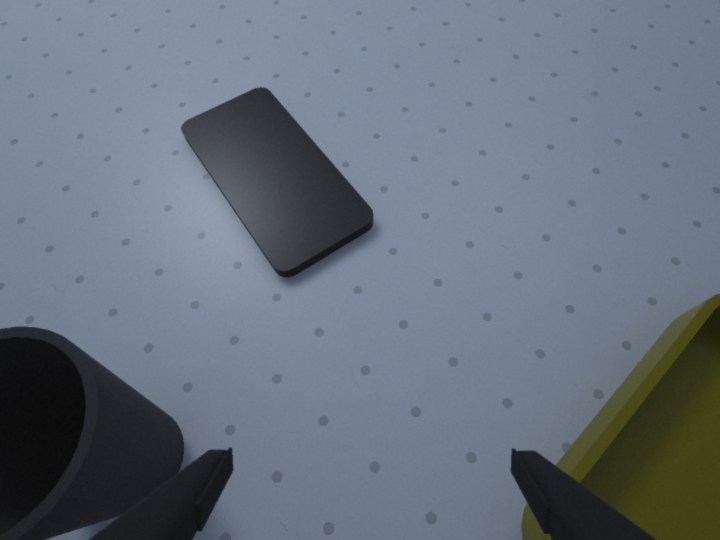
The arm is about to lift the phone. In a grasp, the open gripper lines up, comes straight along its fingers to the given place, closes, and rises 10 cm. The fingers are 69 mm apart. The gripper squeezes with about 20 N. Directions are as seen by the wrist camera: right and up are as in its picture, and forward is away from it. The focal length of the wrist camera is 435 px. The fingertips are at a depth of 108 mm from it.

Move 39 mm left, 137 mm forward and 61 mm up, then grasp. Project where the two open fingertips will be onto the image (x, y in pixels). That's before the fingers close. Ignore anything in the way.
(235, 245) and (356, 244)

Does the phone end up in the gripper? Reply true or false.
false

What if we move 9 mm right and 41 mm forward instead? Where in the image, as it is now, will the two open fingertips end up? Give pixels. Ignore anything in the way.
(295, 407) and (496, 407)

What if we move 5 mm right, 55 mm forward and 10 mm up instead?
(289, 369) and (474, 369)

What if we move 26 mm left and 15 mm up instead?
(128, 400) and (404, 400)
